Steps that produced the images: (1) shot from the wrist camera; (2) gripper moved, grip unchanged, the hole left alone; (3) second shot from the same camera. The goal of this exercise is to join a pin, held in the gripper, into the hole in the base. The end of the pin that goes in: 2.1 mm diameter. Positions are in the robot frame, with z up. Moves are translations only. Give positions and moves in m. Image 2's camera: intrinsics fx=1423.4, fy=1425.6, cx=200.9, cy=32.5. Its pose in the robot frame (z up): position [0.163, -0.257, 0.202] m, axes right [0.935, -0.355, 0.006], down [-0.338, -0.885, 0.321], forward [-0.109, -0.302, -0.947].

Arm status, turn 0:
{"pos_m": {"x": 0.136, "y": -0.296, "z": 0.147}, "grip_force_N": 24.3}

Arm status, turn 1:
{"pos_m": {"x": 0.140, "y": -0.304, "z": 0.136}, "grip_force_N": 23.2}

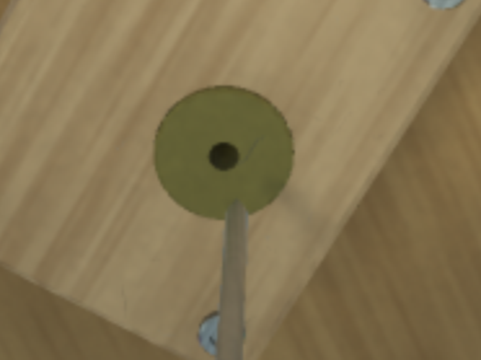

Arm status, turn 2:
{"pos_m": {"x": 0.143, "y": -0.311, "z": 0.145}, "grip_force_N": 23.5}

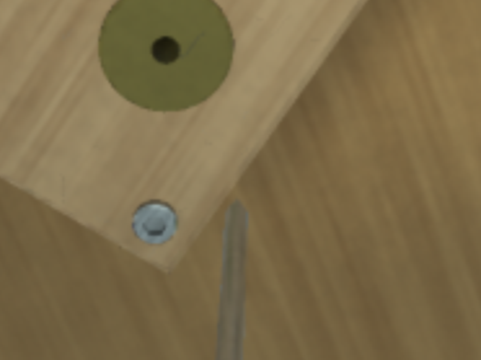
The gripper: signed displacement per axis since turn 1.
{"x": 0.003, "y": -0.007, "z": 0.009}
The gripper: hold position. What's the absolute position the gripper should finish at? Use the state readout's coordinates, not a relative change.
{"x": 0.143, "y": -0.311, "z": 0.145}
